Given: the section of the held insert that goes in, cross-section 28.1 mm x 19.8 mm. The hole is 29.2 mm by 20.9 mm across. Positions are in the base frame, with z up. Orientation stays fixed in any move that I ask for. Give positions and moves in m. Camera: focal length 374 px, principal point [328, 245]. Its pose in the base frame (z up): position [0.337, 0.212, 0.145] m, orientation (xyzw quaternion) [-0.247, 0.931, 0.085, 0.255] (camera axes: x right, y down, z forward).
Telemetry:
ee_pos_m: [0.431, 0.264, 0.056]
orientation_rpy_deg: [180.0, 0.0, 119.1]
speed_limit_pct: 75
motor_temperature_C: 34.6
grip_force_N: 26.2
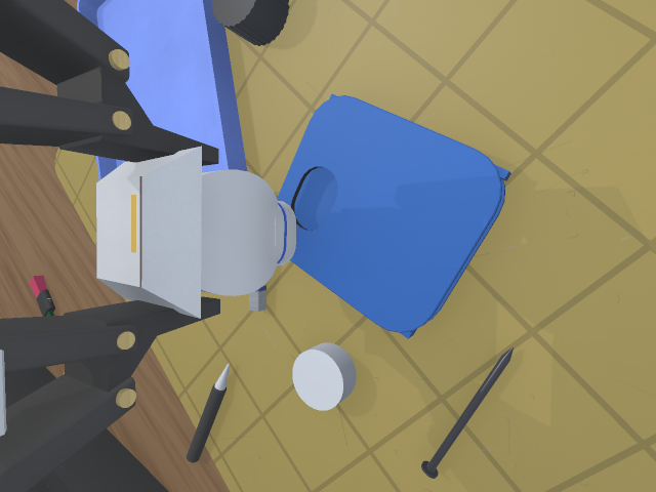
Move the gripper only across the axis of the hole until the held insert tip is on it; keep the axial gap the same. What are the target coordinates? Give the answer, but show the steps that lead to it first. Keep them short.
Now at [0.431, 0.264, 0.056]
Move by [-0.002, -0.019, 0.000]
x: 0.431 - 0.002 = 0.429
y: 0.264 - 0.019 = 0.245
z: 0.056 + 0.000 = 0.056
=> [0.429, 0.245, 0.056]
